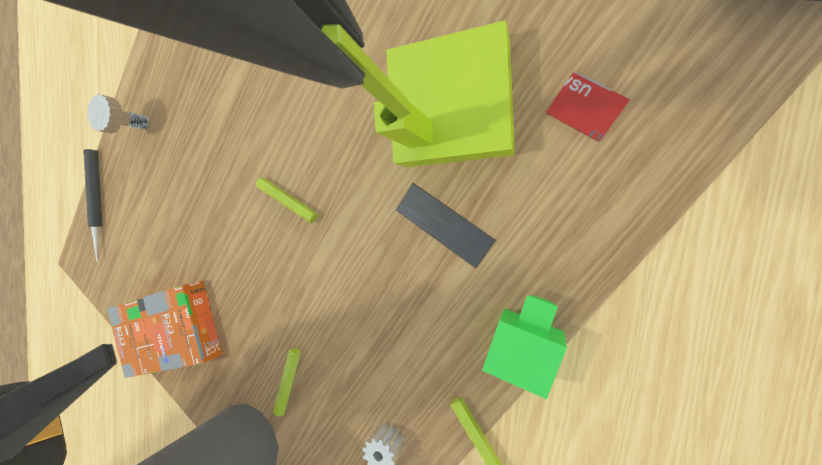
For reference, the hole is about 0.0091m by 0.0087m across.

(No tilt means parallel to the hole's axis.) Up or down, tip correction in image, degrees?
Up 6°
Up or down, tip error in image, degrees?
Down 6°
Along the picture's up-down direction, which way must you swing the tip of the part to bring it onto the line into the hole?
Upward
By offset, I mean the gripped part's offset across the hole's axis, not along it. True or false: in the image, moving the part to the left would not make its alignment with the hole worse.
True
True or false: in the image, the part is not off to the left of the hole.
True
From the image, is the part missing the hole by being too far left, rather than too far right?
No
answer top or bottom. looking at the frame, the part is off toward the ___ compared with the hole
top
